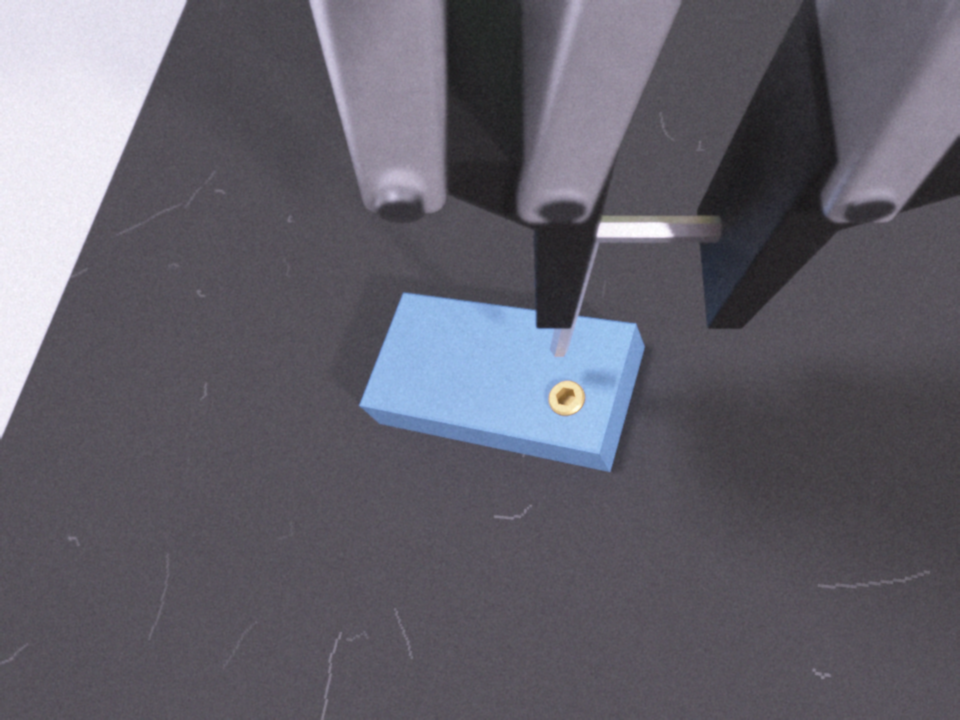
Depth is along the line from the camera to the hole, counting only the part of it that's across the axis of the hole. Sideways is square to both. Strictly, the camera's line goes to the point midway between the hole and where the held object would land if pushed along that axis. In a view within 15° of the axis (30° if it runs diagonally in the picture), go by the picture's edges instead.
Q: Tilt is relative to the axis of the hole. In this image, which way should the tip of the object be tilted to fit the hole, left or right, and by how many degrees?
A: Right, 13 degrees
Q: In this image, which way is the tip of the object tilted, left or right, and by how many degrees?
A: Left, 13 degrees
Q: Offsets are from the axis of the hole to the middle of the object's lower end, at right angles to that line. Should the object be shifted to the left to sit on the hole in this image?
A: Yes
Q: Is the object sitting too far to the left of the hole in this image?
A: No
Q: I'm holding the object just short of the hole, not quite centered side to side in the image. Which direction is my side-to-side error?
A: Rightward.
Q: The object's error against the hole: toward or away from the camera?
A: Away
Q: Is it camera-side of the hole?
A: No.
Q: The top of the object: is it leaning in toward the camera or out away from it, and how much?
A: In toward the camera, 16 degrees
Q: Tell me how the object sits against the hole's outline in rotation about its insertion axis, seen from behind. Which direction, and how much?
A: Counterclockwise, 17 degrees
